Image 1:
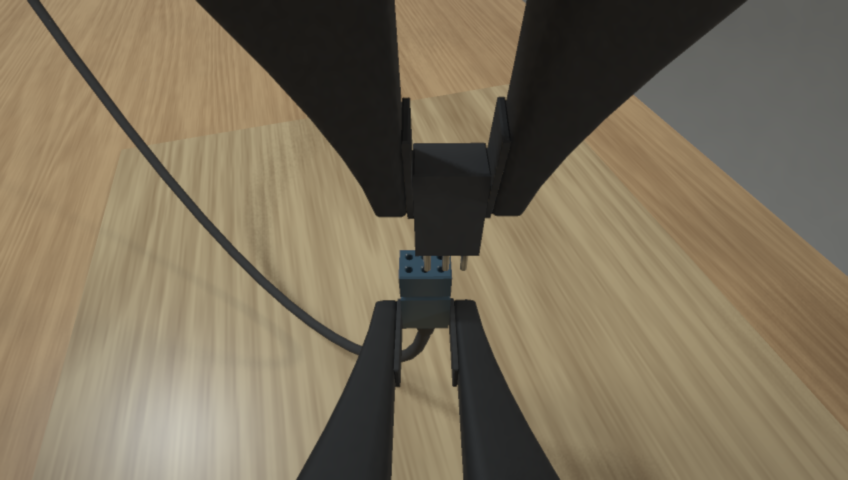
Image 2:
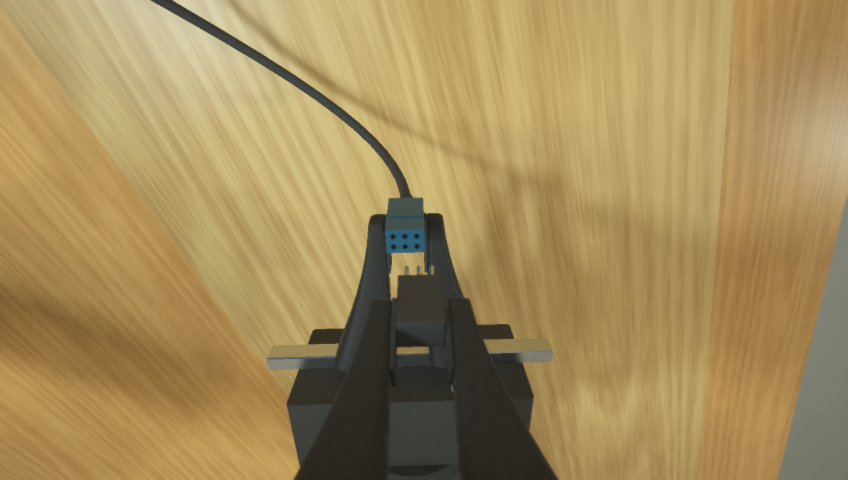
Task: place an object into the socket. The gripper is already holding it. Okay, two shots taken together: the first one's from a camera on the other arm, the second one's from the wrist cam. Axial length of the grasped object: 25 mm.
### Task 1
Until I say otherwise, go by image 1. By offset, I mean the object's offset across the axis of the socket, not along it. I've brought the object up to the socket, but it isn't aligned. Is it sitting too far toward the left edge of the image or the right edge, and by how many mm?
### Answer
The right edge, 4.1 mm
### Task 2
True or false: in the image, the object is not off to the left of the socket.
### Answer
True
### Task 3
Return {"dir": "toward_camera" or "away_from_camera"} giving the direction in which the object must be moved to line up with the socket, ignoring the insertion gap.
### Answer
{"dir": "away_from_camera"}
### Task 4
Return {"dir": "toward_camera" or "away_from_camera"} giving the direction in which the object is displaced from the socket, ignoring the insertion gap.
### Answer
{"dir": "toward_camera"}
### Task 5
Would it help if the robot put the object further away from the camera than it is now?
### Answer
Yes
